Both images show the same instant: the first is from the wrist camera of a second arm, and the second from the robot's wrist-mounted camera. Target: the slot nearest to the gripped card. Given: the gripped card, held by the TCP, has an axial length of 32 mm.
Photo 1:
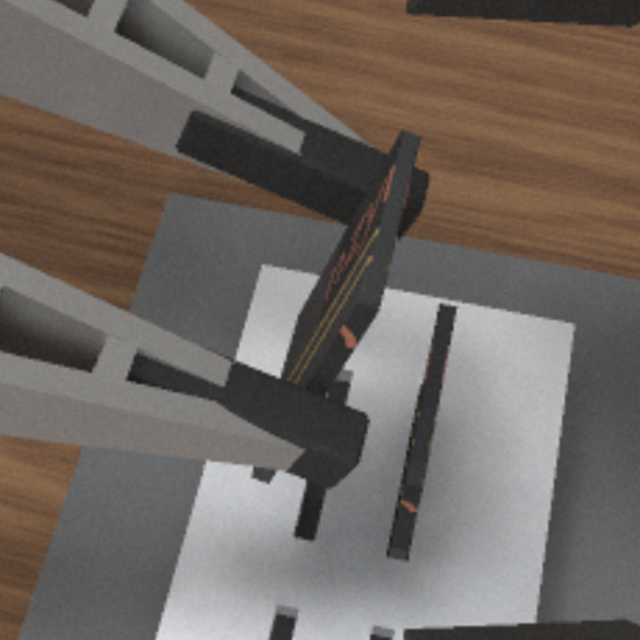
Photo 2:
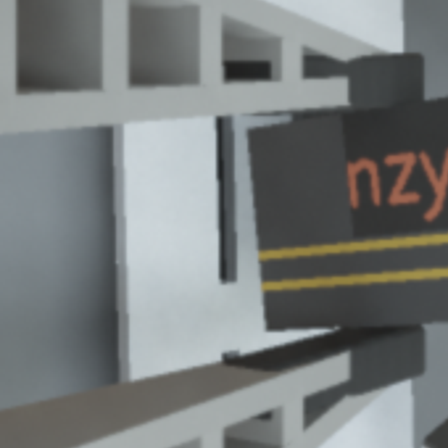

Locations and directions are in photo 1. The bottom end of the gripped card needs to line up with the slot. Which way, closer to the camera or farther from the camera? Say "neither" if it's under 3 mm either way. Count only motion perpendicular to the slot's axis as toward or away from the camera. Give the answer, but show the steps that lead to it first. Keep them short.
Photo 1: leading end at (283, 396), slot at (324, 451)
Photo 2: leading end at (260, 229), slot at (226, 188)
Let g be the gap along the axis, d the offset away from photo 1's camera, and s the offset to the right in photo 1
s ≈ -5.2 mm
In photo 1 it looks 5.7 mm out along the axis: 0.47 g + 0.88 d + 0.03 s = 5.7
In photo 2 it looks 4.8 mm out along the axis: 0.49 g - 0.33 d + 0.81 s = 4.8
Solving: g = 16.8 mm, d = -2.3 mm
So: neither
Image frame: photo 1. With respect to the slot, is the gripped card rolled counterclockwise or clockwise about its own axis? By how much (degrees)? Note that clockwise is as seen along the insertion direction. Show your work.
Across its leading end, its midline runs from (275, 393) to (292, 400)
Matched to the slot, that would run from (275, 393) to (292, 399)
So it's rolled about 2° clockwise
So: Clockwise, 2 degrees
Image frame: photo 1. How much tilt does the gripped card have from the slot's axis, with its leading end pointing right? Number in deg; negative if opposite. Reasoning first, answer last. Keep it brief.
Leading end at (283, 396)
30 mm back along its center line: (384, 226)
If it were straight, that would be at (288, 235)
The difference has a component of 95.5 px right
At about 10.64 px/mm, that's 95.5 / 10.64 = 9.0 mm
Its rear end leans asin(9.0 / 30) = 17° that way, so its leading end points left
So: -17
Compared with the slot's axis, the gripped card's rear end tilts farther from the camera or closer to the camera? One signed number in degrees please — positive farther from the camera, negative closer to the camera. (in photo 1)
6
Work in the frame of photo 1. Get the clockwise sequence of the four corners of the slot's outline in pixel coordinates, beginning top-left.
(333, 367), (353, 371), (314, 541), (292, 537)
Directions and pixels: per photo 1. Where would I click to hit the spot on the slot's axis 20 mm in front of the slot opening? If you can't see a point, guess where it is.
(331, 367)
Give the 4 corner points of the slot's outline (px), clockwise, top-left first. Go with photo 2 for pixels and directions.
(214, 94), (232, 93), (237, 282), (219, 285)
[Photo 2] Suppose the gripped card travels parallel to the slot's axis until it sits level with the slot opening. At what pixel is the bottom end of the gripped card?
(193, 216)
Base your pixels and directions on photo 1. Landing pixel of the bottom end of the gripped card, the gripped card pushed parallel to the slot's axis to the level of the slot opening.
(281, 464)
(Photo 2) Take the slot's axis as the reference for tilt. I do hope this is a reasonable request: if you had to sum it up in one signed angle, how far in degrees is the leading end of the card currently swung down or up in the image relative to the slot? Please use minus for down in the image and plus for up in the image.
-12°
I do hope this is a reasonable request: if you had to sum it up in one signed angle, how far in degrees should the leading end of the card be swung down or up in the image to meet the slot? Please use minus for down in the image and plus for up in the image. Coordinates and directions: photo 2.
+12°
